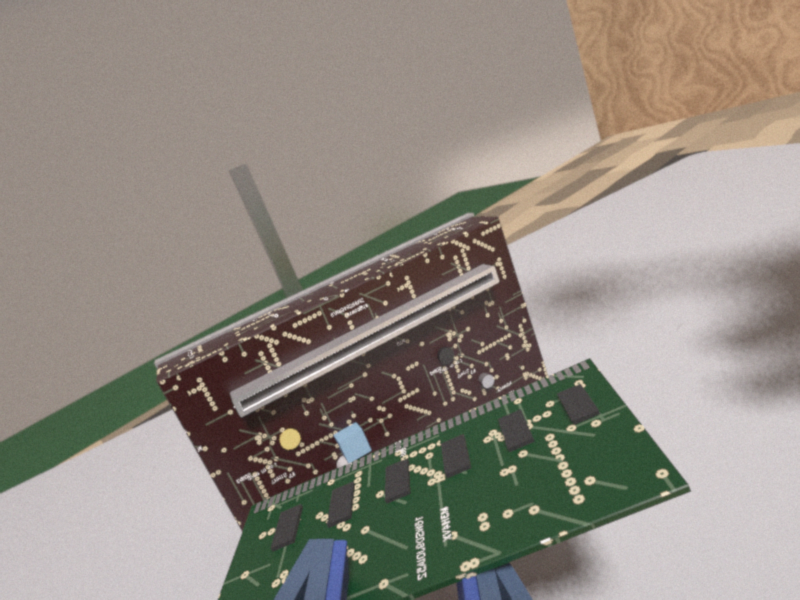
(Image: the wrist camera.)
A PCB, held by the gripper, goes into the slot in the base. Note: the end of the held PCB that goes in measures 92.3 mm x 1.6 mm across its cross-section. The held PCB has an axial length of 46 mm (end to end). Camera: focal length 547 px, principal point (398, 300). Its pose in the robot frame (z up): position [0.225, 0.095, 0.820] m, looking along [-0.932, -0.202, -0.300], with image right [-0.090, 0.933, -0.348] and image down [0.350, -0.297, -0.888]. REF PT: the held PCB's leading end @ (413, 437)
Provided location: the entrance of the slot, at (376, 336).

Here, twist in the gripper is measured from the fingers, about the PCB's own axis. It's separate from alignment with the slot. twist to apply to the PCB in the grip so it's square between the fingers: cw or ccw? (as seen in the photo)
cw
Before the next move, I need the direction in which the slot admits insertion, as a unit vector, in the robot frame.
[-0.87, -0.49, 0.00]
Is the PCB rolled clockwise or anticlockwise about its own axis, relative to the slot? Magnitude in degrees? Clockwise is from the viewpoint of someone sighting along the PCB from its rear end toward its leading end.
anticlockwise, 7°
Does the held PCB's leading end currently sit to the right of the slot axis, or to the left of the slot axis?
left
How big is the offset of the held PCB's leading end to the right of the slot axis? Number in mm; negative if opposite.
-7.6
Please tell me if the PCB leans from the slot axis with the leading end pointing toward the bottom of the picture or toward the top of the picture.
up
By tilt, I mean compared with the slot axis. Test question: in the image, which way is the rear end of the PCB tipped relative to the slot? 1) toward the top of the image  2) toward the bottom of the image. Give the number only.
2
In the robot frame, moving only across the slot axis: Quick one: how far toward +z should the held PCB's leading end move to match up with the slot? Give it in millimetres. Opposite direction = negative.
+10.4
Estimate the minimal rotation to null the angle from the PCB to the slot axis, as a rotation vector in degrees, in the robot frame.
[0, 0, 24]
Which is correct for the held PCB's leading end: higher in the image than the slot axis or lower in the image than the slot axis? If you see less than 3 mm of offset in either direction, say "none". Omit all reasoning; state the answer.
lower
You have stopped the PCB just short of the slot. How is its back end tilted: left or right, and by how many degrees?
Left, 22°
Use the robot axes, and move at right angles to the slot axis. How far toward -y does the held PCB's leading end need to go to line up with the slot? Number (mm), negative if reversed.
-10.8
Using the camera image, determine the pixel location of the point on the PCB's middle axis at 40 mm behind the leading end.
(420, 565)
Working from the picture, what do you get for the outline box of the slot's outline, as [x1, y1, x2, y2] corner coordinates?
[242, 273, 491, 408]
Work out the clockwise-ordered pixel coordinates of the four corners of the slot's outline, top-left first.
(242, 400), (489, 273), (491, 281), (247, 408)
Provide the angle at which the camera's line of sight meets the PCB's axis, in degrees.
33°
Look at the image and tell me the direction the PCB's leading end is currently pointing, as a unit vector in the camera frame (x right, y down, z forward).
[0.00, -0.33, 0.94]
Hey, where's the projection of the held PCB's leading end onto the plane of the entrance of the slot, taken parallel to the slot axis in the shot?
(354, 381)
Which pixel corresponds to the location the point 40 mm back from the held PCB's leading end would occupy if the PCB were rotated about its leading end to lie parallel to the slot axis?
(504, 523)
